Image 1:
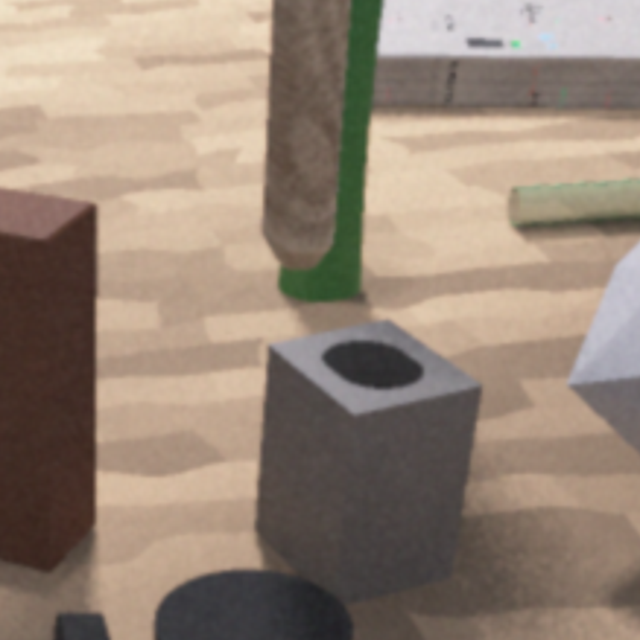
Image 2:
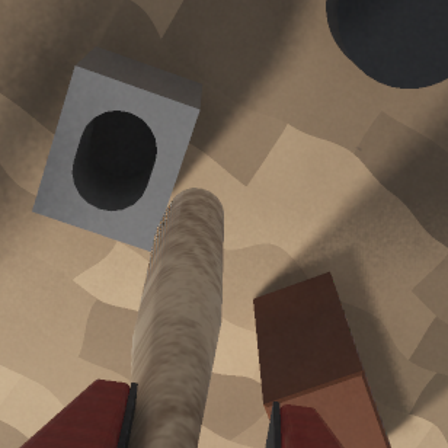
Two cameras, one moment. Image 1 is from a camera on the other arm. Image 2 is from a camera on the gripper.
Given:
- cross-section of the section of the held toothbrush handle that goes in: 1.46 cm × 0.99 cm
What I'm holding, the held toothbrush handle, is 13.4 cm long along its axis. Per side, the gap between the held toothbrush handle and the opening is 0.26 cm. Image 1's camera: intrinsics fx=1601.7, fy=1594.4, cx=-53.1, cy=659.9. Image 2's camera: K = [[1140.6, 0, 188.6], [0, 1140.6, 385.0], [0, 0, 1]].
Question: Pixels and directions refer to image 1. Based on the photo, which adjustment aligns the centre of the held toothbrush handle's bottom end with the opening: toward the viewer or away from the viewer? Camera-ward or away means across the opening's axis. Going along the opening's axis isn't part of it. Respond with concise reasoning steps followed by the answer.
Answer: Leading end at [295, 260], opening at [372, 364]
Gap along the axis ≈ 22.1 mm
Pushed straight in, it lands at [285, 379]
Its miss has a component of 20.6 px toward the viewer
Scale that way ≈ 2.58 px/mm
Offset = 20.6 / 2.58 = 8.0 mm
Answer: away

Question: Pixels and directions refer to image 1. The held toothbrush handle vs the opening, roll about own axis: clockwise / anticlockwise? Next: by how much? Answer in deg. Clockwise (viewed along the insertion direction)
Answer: clockwise, 10°

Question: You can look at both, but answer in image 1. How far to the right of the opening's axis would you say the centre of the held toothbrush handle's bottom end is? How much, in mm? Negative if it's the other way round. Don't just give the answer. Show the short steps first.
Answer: Leading end at [295, 260], opening at [372, 364]
Gap along the axis ≈ 22.1 mm
Pushed straight in, it lands at [285, 379]
Its miss has a component of 84.8 px to the left
Scale that way ≈ 5.84 px/mm
Offset = 84.8 / 5.84 = 14.5 mm
Answer: -14.5

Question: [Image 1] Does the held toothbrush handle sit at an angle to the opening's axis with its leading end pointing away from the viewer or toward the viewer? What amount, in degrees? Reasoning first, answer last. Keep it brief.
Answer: If it were straight, the held toothbrush handle would be seen about 67° from end-on
It's seen about 69° from end-on
Its back end leans 69 - 67 = 2° away from the viewer, so its leading end points toward the viewer
Answer: toward, 2°
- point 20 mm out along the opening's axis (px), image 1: [385, 256]
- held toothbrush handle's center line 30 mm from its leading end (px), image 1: [306, 74]
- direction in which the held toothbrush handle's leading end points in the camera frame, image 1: [0.07, 0.82, 0.57]
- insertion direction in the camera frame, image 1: [0.05, 0.80, 0.60]
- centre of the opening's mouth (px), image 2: [114, 161]
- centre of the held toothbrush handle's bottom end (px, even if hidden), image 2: [190, 220]
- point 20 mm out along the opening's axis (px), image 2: [105, 182]
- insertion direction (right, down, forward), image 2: [0.02, -0.37, 0.93]
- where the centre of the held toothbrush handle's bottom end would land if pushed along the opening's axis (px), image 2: [192, 194]

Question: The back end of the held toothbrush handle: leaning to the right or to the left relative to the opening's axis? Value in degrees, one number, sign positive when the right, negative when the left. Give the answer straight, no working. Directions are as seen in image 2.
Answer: -1

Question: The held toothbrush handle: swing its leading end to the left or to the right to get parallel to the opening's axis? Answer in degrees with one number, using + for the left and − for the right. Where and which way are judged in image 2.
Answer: 1
